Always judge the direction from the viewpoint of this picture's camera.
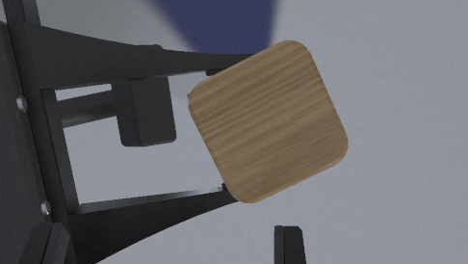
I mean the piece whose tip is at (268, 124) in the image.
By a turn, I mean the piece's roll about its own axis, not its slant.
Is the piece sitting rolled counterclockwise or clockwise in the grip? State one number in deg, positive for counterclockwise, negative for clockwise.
+19
